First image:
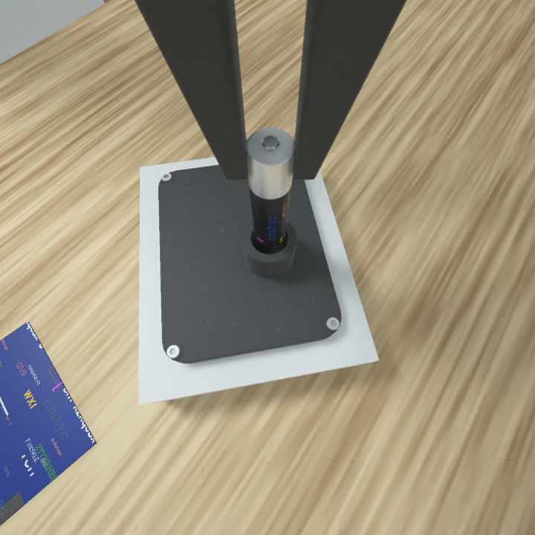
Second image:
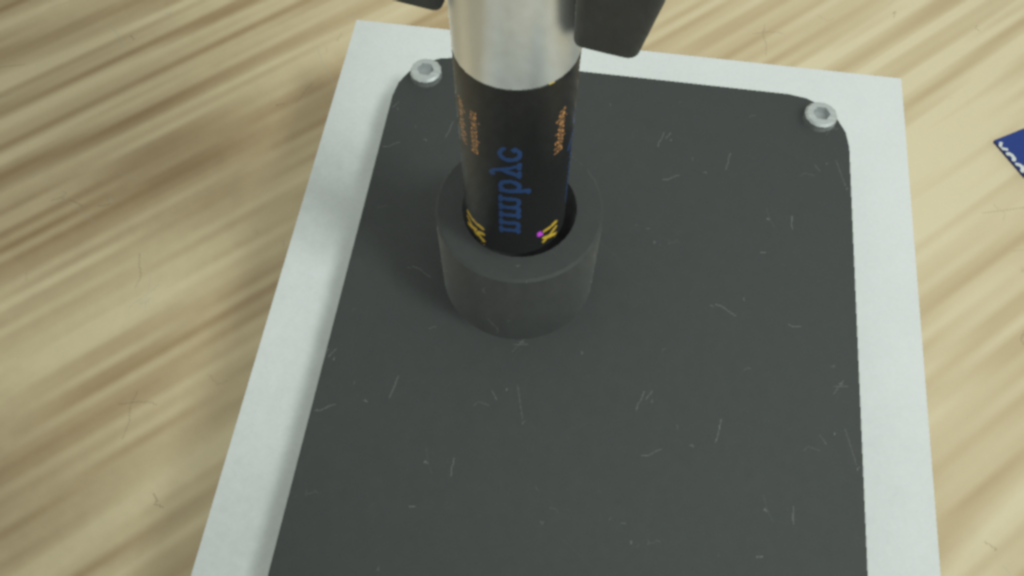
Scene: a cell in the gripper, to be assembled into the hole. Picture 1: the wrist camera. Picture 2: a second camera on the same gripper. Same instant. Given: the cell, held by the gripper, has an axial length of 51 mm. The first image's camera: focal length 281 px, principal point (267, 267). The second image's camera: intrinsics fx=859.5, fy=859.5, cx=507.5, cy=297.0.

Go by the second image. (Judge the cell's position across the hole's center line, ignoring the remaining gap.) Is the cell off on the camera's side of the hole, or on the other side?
the camera's side

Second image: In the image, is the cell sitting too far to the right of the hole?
No

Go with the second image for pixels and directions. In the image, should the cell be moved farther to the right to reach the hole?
Yes
